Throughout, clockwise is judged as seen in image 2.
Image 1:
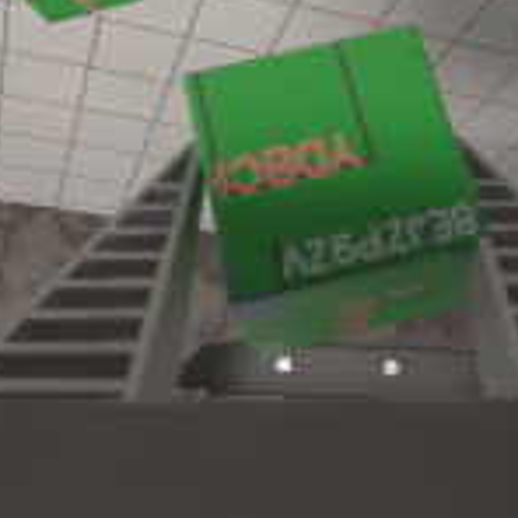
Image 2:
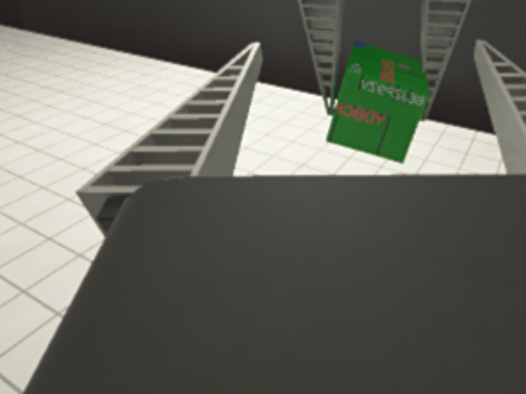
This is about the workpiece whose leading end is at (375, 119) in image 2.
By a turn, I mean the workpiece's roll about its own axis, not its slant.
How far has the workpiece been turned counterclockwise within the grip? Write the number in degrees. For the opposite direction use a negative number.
-14
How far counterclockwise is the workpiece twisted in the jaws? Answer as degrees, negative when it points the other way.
-14
